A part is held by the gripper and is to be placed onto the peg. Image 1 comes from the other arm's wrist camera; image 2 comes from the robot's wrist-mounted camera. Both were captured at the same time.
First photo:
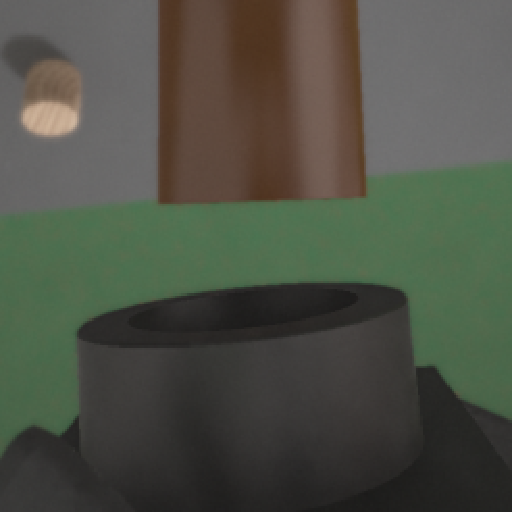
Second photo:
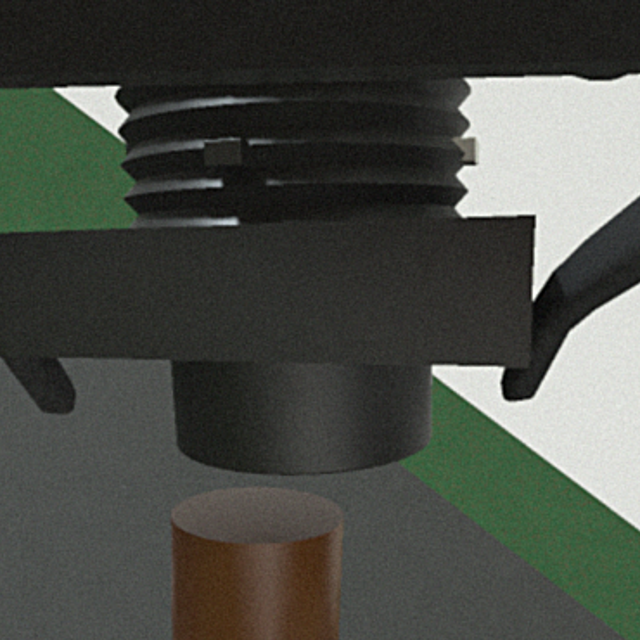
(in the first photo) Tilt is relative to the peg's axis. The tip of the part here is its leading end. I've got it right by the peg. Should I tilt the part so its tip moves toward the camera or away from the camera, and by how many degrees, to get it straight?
Tip away from the camera, 2°
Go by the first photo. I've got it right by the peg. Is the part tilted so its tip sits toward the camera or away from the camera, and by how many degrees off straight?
Tip toward the camera, 2°
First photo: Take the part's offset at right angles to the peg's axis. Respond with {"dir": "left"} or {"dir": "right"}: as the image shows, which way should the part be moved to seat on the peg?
{"dir": "right"}
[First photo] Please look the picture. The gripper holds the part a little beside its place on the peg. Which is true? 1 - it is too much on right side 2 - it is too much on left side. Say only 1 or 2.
2
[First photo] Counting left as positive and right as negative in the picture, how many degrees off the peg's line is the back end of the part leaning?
-3°
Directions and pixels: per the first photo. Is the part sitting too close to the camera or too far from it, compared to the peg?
Too close
